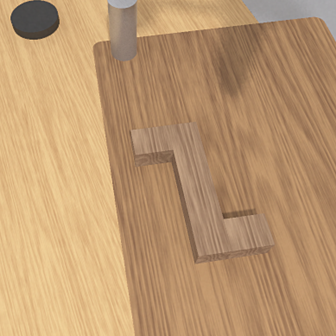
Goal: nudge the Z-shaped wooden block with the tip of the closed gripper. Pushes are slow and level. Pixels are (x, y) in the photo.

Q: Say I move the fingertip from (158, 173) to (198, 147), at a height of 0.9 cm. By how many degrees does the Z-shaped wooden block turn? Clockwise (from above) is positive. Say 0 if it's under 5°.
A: 26

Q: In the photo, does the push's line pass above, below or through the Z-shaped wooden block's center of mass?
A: Above it

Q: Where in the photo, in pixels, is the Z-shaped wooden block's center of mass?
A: (195, 188)

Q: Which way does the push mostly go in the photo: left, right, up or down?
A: right
